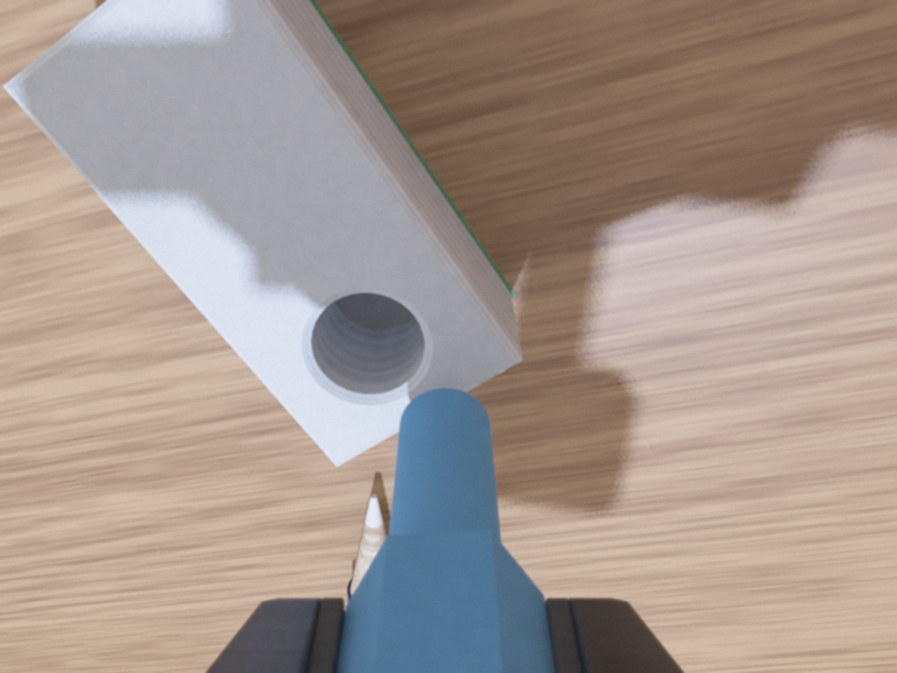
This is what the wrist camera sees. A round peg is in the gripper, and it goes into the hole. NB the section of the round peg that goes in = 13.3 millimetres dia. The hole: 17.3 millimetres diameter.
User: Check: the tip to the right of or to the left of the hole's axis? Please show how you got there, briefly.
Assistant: Tip at (444,423), hole at (367,348)
Gap along the axis ≈ 6.7 mm
Pushed straight in, it lands at (444,400)
Its miss has a component of 81.9 px to the right
Scale that way ≈ 6.56 px/mm
Offset = 81.9 / 6.56 = 12.5 mm
Answer: Right

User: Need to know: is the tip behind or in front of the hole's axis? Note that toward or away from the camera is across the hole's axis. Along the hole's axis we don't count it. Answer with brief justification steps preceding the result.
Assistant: Tip at (444,423), hole at (367,348)
Gap along the axis ≈ 6.7 mm
Pushed straight in, it lands at (444,400)
Its miss has a component of 44.8 px away from the viewer
Scale that way ≈ 5.75 px/mm
Offset = 44.8 / 5.75 = 7.8 mm
Answer: Behind

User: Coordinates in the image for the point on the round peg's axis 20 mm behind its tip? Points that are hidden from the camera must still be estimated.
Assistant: (444,509)

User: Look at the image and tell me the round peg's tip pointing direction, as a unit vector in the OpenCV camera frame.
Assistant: [0.00, -0.44, 0.90]

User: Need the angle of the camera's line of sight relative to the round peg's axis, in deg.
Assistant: 32
